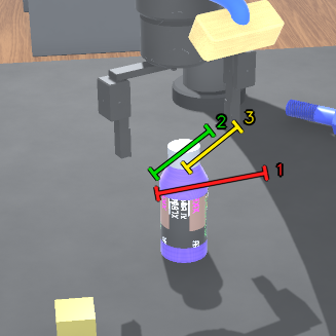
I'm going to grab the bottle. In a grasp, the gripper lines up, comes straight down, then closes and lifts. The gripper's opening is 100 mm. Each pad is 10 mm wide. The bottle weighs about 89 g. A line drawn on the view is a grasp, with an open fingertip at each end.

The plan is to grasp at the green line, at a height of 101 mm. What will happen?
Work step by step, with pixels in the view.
Open fingertips: [153, 173] and [209, 130]
Way in: clear.
The fingers overlap it by 5 mm from their tips.
Width at the pads: 27 mm
Once gripped, the pads press on it head-on.
Weight: about 89 g
Center of mass: [183, 206], 1 mm horizontally from the middle of where it's gripped
The pads can hold that.
Answer: It's held firmly, and lifts cleanly.
